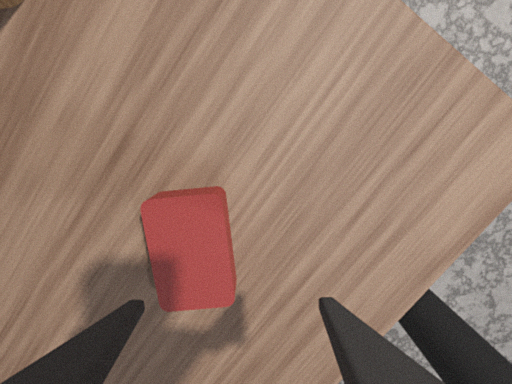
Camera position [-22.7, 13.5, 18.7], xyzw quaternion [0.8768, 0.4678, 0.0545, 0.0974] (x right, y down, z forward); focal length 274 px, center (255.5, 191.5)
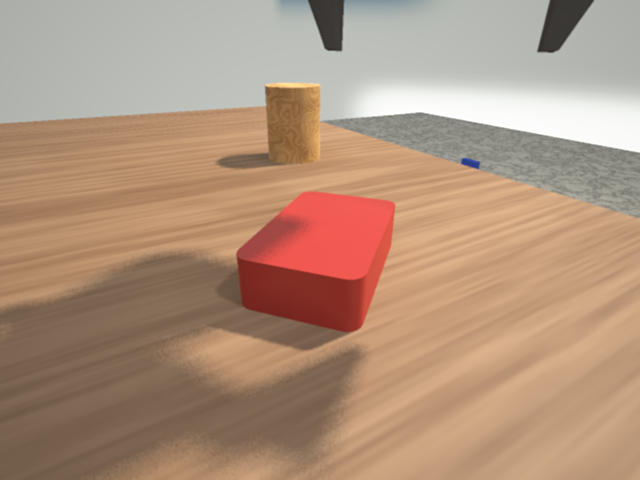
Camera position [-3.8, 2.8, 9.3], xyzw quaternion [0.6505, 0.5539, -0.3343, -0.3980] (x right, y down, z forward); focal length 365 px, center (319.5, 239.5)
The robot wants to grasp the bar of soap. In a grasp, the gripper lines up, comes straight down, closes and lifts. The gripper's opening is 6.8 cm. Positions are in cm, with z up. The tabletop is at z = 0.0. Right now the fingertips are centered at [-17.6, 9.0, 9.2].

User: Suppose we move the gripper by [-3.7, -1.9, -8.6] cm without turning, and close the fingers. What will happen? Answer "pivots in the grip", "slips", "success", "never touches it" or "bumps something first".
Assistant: success
